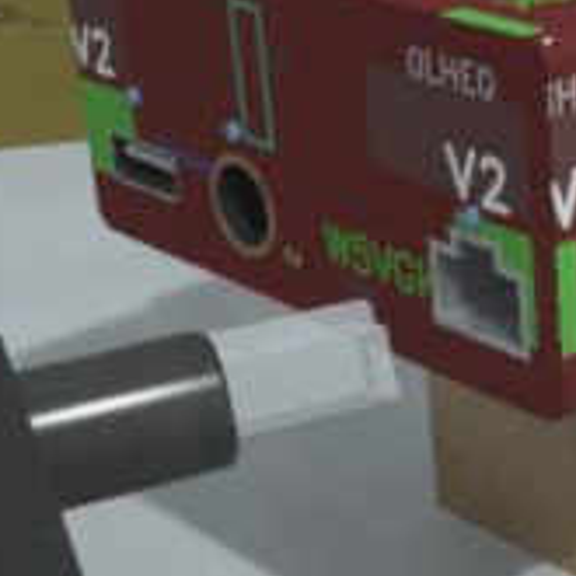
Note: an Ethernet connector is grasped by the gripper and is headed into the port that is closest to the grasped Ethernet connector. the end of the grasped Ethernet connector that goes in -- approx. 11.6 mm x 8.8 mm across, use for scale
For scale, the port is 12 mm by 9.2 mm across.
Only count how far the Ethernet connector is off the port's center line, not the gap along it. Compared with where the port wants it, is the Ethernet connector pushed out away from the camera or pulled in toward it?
Pushed out
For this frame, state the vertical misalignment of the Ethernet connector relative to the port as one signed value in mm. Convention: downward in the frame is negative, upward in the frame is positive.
-1.6 mm
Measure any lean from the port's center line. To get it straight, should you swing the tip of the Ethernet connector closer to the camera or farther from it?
farther
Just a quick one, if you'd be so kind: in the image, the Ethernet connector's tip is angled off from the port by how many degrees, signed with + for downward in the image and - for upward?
+8°
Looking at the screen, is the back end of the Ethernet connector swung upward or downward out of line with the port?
upward
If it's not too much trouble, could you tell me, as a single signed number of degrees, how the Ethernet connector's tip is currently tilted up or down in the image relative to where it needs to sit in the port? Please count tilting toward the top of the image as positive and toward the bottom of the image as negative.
-8°
